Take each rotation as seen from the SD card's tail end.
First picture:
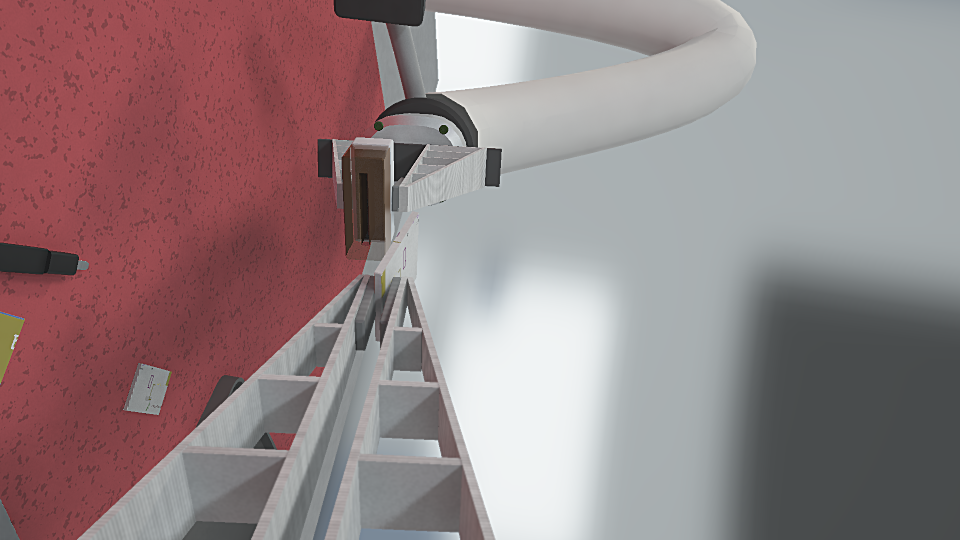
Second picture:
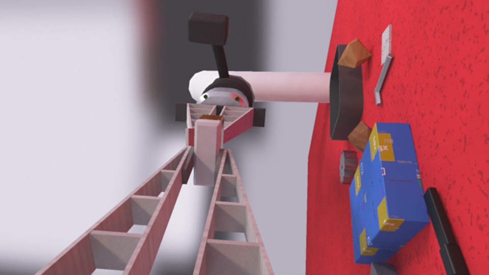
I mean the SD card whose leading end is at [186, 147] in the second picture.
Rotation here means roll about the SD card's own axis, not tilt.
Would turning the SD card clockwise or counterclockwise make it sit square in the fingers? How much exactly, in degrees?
Counterclockwise, 2°

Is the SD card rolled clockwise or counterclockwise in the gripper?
Clockwise
